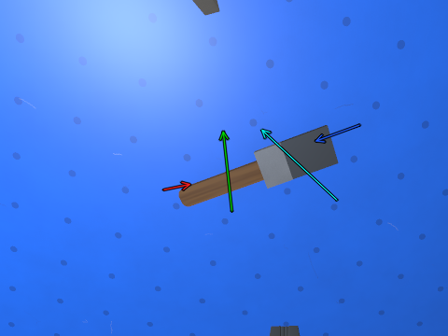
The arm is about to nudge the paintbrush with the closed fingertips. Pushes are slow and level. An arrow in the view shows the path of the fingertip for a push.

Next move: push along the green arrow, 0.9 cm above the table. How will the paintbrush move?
It slides, and turns clockwise by about 45° (seen from above).
